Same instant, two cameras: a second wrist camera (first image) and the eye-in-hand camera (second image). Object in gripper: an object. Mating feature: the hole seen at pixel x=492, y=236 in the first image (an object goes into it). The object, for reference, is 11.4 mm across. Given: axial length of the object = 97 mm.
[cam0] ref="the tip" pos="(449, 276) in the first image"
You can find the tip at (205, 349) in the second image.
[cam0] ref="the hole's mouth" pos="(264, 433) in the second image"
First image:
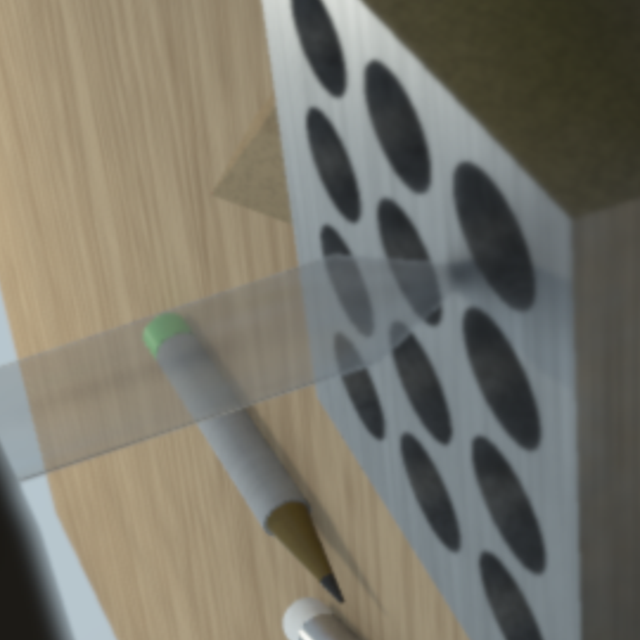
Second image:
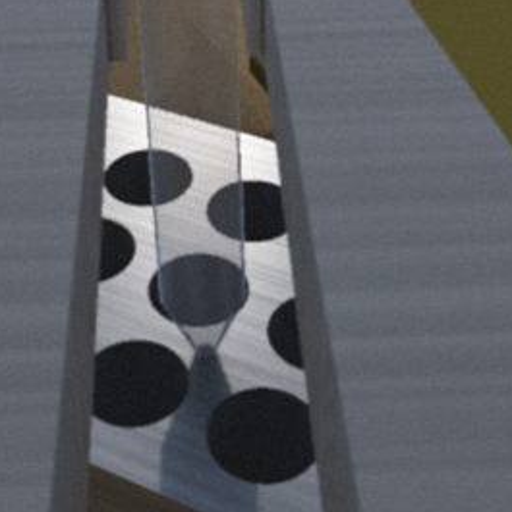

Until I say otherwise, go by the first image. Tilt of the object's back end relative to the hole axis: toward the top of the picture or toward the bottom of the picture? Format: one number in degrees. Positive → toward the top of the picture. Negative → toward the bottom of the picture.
-1.0
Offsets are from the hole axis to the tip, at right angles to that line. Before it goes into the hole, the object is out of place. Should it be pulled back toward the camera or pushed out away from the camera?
Pulled back
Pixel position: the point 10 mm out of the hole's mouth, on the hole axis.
(389, 268)
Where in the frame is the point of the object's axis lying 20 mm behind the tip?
(263, 339)
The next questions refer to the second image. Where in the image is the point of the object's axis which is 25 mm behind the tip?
(197, 203)
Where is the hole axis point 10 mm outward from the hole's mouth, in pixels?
(263, 375)
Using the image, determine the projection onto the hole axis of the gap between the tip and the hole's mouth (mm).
0.2
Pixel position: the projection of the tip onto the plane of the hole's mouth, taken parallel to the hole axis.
(205, 350)
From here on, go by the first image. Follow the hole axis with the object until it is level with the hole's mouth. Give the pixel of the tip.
(451, 276)
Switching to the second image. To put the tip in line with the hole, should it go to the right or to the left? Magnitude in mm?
7.3 mm right
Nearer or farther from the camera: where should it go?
nearer
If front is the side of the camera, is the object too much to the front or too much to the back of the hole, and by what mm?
Too much to the back, 13.6 mm.
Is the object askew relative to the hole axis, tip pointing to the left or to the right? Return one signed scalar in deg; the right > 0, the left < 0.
0.9
